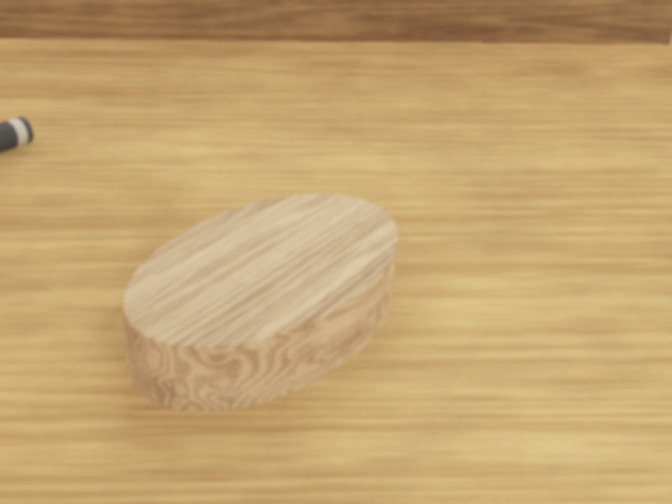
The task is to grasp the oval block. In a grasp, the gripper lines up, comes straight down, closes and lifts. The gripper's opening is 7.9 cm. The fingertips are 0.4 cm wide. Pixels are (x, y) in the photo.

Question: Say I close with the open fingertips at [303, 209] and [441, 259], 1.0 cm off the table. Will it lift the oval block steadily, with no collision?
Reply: No.
